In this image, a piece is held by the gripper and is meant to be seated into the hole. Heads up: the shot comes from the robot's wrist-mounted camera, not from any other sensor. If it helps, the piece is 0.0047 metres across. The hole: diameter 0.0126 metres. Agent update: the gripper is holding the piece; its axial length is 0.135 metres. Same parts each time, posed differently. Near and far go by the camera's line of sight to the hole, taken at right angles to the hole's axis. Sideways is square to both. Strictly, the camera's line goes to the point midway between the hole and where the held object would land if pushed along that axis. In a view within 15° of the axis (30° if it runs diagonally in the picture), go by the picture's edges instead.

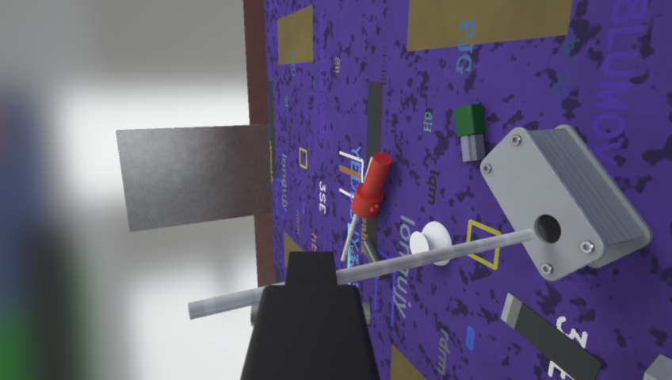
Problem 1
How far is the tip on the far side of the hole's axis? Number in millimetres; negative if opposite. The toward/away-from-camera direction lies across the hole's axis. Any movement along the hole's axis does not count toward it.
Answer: 2.0

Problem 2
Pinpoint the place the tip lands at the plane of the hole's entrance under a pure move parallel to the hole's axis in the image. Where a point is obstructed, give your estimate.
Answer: (543, 231)

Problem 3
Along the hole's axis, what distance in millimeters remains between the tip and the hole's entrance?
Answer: 8.2 mm

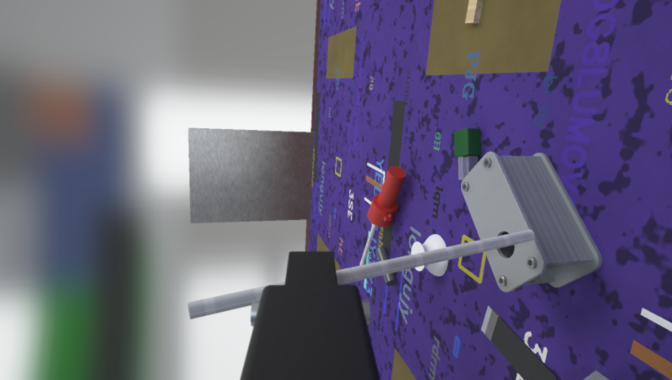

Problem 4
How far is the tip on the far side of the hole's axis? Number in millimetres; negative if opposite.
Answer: -20.8

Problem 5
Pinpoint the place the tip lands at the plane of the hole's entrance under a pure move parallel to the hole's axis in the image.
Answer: (537, 234)

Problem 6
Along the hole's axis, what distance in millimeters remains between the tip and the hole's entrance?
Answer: 3.8 mm

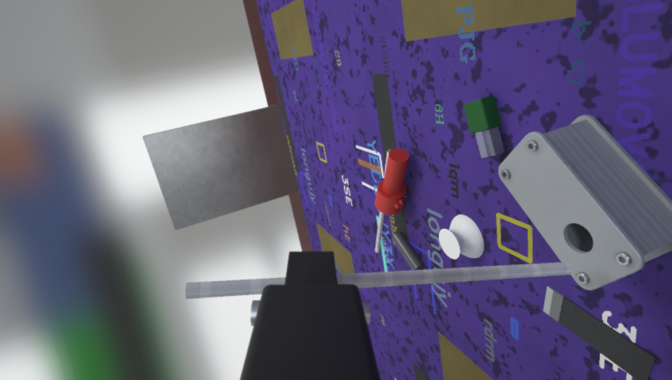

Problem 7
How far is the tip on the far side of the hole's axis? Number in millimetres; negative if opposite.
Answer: -0.7

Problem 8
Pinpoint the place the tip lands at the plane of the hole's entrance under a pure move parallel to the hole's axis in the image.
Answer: (592, 255)

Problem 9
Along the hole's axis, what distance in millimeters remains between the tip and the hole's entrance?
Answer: 13.6 mm

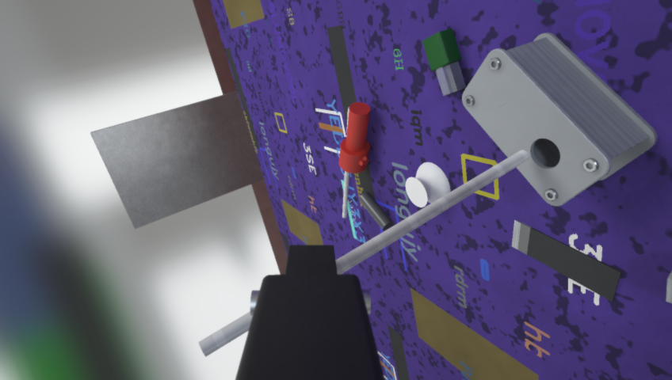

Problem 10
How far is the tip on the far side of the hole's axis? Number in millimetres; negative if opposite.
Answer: 4.3

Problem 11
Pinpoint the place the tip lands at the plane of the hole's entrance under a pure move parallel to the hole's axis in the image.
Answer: (532, 151)

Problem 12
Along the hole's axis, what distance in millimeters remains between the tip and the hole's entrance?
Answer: 5.3 mm

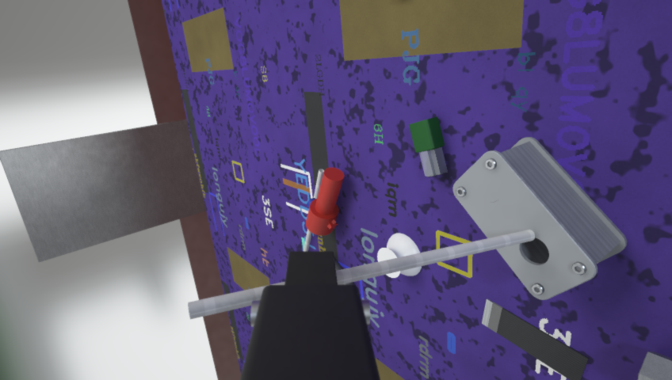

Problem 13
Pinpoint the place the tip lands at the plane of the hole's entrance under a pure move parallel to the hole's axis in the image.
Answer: (531, 234)

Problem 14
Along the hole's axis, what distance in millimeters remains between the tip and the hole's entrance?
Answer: 0.7 mm

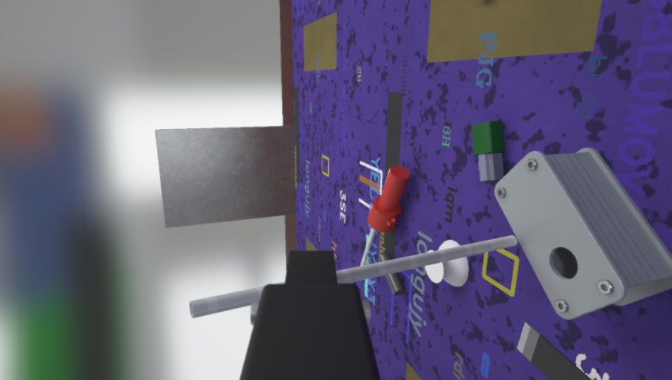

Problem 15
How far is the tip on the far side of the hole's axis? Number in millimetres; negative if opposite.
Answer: 19.5

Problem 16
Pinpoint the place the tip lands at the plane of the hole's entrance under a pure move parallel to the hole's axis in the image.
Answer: (517, 239)

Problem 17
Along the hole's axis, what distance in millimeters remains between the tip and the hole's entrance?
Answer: 3.1 mm
